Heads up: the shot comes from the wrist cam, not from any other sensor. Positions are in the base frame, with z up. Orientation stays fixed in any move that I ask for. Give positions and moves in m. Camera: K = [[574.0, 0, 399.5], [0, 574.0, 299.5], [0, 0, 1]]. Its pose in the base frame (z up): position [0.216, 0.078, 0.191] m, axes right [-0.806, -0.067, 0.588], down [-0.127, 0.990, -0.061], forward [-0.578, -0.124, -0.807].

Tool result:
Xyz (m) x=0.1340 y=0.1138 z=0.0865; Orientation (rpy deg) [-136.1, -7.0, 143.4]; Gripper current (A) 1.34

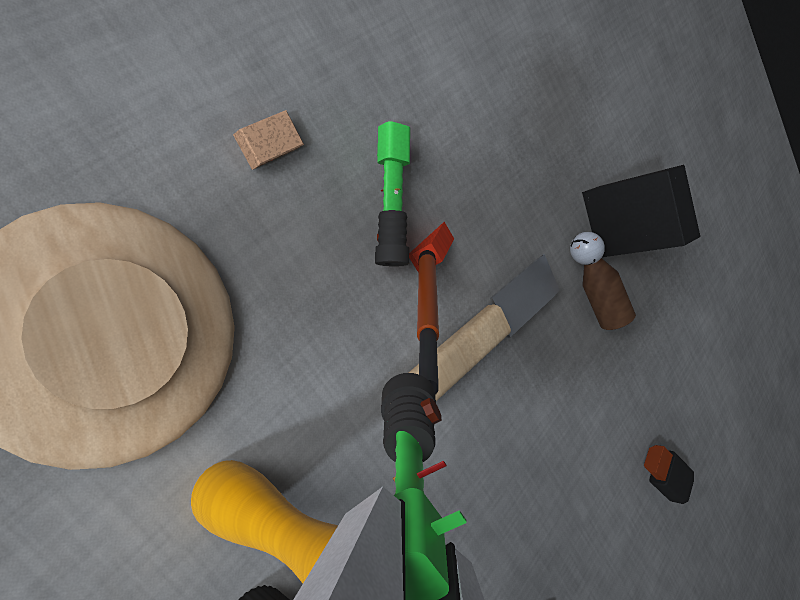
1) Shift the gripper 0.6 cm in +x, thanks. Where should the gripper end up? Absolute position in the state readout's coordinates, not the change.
x=0.1400 y=0.1138 z=0.0865
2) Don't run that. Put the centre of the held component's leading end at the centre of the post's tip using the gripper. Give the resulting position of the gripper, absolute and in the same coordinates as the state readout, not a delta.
x=0.1277 y=0.1114 z=0.0883
